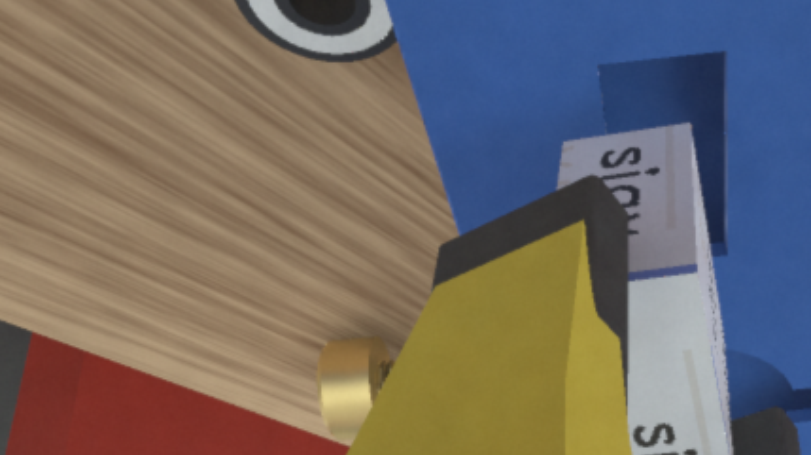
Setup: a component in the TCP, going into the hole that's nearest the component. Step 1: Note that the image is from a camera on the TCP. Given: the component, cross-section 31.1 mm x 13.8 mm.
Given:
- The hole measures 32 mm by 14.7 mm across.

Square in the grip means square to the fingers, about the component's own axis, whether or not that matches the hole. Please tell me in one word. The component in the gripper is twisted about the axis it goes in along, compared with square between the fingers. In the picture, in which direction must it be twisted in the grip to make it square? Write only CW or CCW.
CCW

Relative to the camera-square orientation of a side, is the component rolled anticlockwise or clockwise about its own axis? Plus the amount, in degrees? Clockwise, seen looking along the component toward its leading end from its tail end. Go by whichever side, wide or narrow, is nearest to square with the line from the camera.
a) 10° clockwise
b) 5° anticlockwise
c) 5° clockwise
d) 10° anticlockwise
d

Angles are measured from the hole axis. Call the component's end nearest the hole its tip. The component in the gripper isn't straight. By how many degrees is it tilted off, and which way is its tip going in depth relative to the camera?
7°, tip away from the camera

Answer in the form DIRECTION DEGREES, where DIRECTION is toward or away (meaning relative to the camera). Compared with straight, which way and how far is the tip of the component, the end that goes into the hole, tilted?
away 7

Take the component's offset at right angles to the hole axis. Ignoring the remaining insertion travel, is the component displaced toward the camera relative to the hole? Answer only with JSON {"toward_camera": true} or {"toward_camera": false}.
{"toward_camera": false}

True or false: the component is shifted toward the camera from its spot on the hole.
False

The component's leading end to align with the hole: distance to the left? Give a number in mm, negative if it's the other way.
-3.6

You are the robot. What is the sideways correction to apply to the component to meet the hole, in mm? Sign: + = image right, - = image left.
+3.6 mm

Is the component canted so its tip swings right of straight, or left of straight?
Right

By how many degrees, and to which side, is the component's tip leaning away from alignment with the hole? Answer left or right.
5 degrees, right

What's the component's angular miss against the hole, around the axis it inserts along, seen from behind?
6 degrees counterclockwise

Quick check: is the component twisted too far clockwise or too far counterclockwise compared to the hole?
counterclockwise

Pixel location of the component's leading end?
(651, 247)

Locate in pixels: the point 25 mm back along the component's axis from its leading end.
(649, 400)

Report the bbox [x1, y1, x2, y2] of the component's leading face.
[563, 122, 723, 348]

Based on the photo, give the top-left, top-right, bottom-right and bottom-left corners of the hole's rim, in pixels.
(597, 64), (727, 50), (728, 255), (623, 267)

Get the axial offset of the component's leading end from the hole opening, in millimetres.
12.3 mm

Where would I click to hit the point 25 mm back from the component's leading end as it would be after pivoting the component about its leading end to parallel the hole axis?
(672, 416)

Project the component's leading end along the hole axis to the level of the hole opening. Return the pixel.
(642, 180)
